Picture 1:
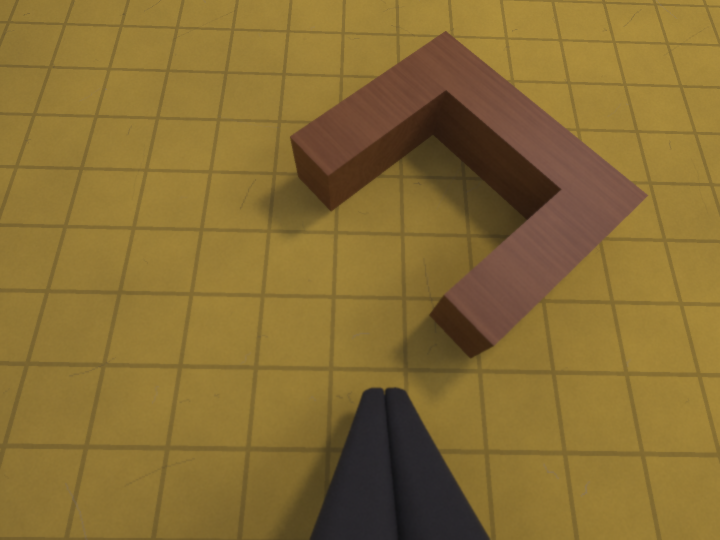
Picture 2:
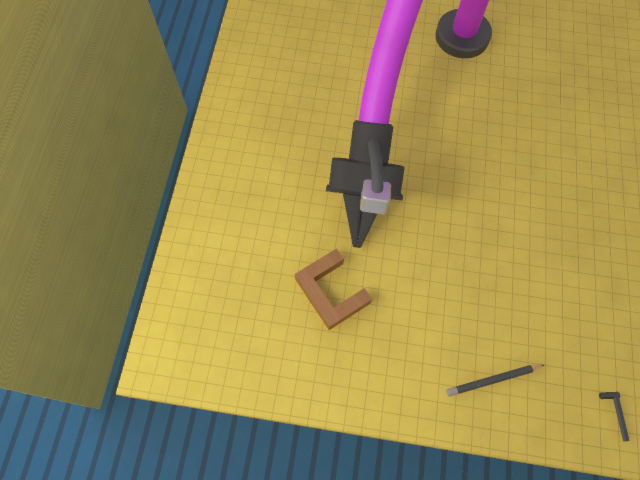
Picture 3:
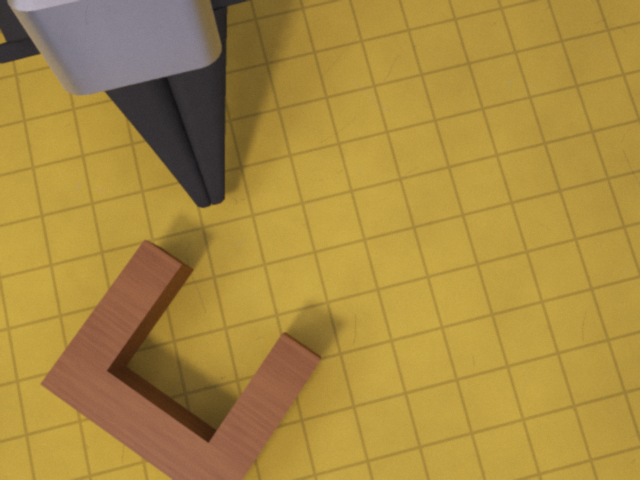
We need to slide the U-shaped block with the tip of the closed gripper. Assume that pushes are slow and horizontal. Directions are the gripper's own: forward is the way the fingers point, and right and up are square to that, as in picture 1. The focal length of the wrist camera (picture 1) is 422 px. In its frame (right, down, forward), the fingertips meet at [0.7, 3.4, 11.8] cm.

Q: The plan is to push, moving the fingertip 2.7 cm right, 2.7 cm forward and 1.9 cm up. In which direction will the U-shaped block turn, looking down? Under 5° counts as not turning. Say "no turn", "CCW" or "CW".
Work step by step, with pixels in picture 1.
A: The push goes from [384, 393] to [469, 282].
In picture 1, it goes mostly up.
The center of mass is at [471, 174]. Projected to the push's height, it's at [468, 178].
The push's line passes right of the center of mass.
Pushing up, right of the center of mass, turns it counterclockwise.
Answer: CCW

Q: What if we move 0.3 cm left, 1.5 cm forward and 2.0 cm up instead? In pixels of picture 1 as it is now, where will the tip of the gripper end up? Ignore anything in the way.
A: [372, 304]
